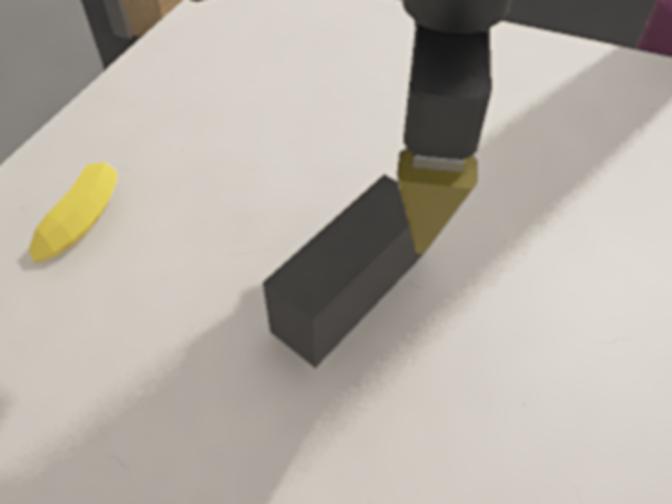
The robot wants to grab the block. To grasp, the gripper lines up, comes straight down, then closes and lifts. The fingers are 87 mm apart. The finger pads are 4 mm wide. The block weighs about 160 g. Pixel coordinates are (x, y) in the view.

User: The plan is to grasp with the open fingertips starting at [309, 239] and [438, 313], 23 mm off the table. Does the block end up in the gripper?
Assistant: Yes.
